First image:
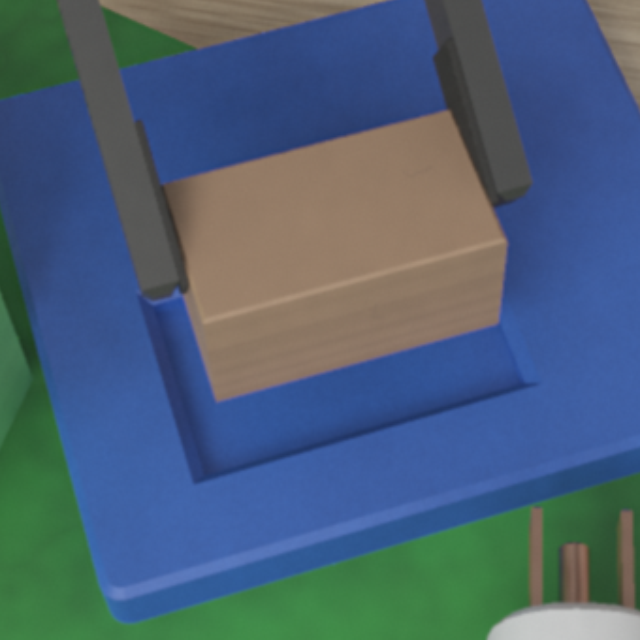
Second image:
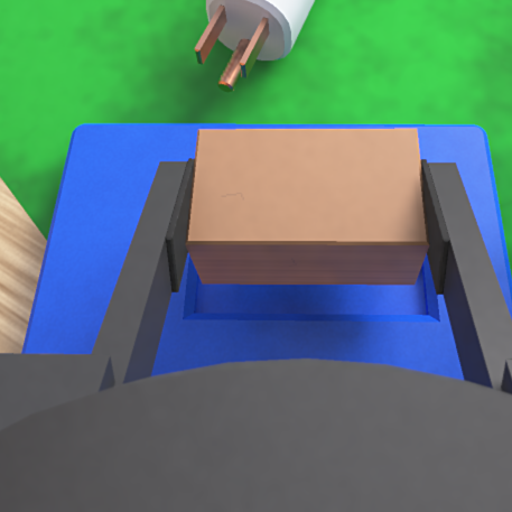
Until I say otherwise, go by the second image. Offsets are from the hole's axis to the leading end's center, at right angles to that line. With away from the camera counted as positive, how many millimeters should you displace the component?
1.2 mm
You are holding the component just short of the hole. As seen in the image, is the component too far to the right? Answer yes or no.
No
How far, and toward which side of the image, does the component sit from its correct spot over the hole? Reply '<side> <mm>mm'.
left 0.6mm
